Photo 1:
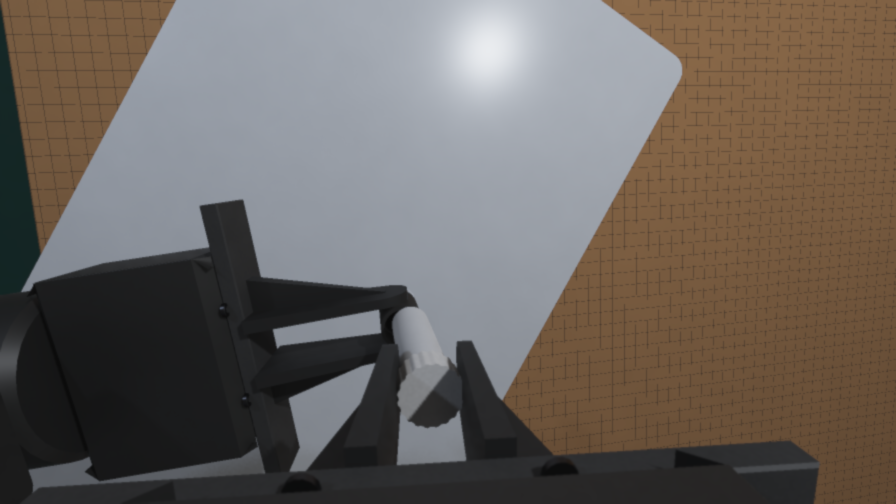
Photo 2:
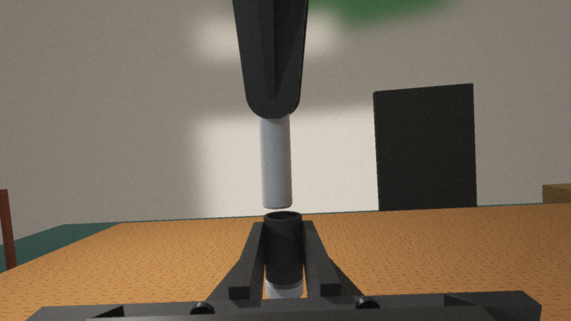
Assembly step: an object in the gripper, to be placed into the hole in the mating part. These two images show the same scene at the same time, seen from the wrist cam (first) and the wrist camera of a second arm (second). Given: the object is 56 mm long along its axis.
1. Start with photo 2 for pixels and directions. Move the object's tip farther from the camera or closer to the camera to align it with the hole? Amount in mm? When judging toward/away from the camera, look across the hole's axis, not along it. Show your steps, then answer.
Photo 2: tip at [277, 206], hole at [282, 215]
Photo 1: tip at [410, 323], hole at [402, 327]
Let g be the gap along the axis, d the offset away from photo 2's camera, and s the offset to the right in photo 2
s ≈ -2.1 mm
In photo 2 it looks 3.8 mm out along the axis: 0.97 g + 0.25 d = 3.8
In photo 1 it looks 2.9 mm across the axis (right is positive): 1.0 d - 0.05 s = 2.9
Solving: g = 3.2 mm, d = 2.8 mm
Answer: closer, 2.8 mm

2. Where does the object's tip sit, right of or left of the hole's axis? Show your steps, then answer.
Tip at [277, 206], hole at [282, 215]
Gap along the axis ≈ 3.2 mm
Pushed straight in, it lands at [277, 213]
Its miss has a component of 5.1 px left
Scale that way ≈ 2.4 px/mm
Offset = 5.1 / 2.4 = 2.1 mm
Answer: left
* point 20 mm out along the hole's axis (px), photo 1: [407, 348]
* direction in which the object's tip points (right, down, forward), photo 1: [-0.17, -0.15, 0.97]
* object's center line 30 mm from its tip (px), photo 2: [274, 134]
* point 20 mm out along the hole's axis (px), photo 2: [281, 166]
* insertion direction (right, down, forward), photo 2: [0.03, 1.00, 0.06]
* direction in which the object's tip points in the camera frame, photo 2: [0.03, 1.00, 0.06]
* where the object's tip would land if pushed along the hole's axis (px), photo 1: [409, 320]
